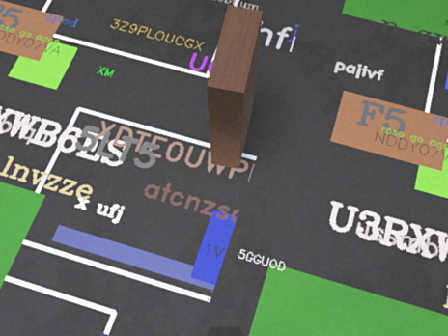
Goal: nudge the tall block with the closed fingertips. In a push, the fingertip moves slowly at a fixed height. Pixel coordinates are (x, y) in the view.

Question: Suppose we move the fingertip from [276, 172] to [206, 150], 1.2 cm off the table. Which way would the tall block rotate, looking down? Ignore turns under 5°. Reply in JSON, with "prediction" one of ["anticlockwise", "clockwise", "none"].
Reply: {"prediction": "clockwise"}
